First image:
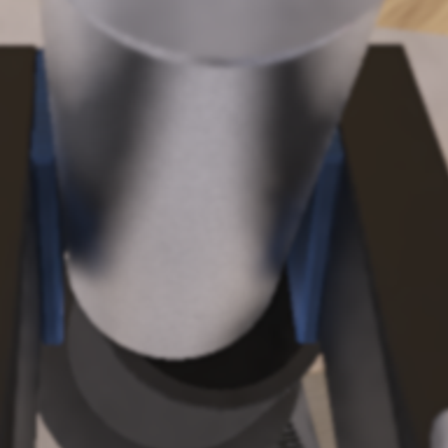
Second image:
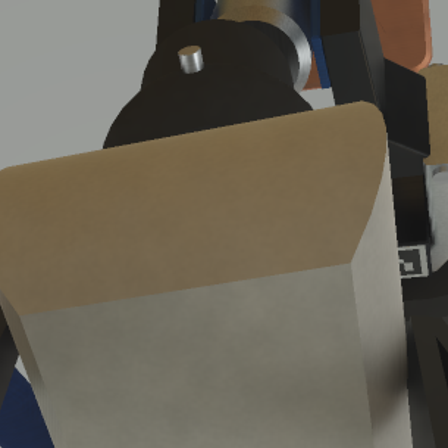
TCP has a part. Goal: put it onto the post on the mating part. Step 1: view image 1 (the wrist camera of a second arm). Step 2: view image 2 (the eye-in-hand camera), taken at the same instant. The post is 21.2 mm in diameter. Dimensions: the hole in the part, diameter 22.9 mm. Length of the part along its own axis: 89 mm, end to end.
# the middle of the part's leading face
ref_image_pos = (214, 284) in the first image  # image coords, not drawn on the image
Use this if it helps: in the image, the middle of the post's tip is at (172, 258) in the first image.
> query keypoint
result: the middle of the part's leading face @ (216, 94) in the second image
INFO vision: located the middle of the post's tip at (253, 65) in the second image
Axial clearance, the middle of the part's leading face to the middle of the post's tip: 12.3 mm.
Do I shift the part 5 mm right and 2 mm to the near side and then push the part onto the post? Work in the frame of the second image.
Not yet. Tilt the part's rear end 7 deg left and 3 deg to the far side, pivoting on its leading end. Then make that move, and guide it straight on.
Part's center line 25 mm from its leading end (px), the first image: (175, 341)
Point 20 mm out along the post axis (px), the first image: (165, 310)
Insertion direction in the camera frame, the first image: [0.01, -0.42, -0.91]
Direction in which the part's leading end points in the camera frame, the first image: [0.14, -0.42, -0.90]
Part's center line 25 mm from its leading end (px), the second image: (216, 158)
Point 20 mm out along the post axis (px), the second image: (240, 113)
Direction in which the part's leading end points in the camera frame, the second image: [0.05, -0.61, 0.79]
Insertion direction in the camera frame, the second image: [0.18, -0.62, 0.76]
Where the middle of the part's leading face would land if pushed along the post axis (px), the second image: (225, 66)
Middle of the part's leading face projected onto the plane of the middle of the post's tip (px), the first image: (222, 250)
